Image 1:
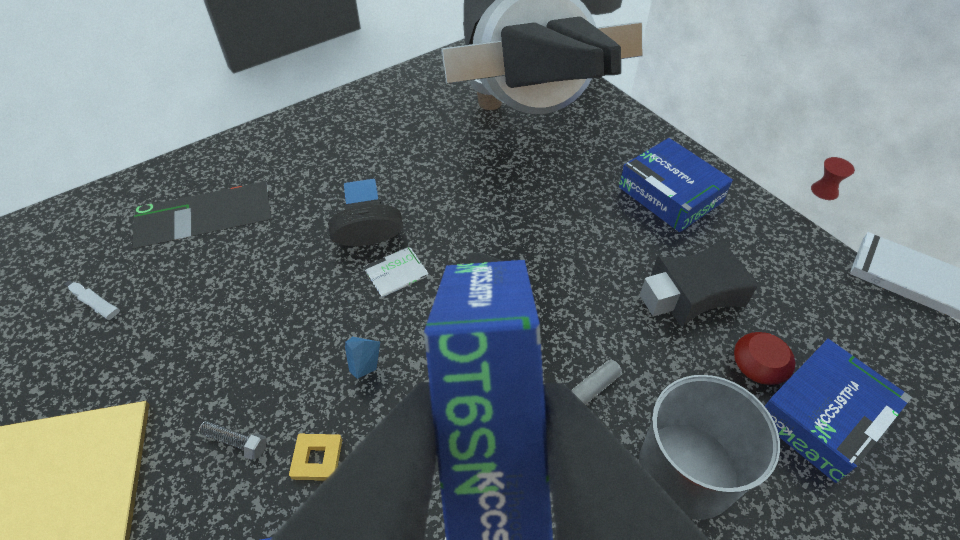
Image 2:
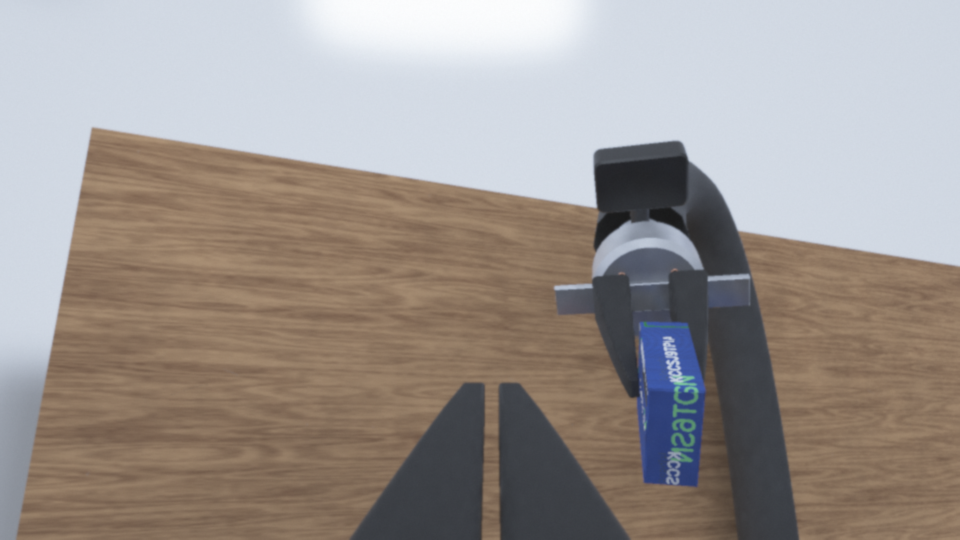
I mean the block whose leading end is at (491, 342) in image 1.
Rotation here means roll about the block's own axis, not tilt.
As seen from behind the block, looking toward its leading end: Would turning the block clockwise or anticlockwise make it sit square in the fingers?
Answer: Clockwise

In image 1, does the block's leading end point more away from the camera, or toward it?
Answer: Away

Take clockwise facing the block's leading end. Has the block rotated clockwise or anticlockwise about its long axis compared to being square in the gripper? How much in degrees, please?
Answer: 5° clockwise

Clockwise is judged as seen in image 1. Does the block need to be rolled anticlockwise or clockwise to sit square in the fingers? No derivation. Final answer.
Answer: Clockwise
